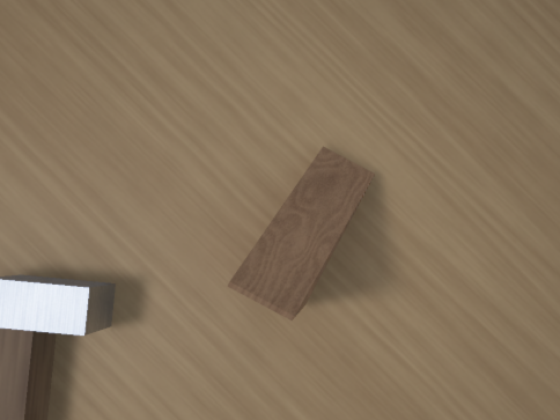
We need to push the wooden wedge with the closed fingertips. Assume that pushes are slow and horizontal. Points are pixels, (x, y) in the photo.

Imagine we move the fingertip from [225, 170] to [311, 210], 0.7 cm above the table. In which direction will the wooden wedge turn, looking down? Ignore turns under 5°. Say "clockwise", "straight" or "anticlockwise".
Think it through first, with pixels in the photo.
In the photo, it goes mostly right.
The center of mass is at [300, 245].
The push's line passes above the center of mass.
Pushing right, above the center of mass, turns it clockwise.
Answer: clockwise
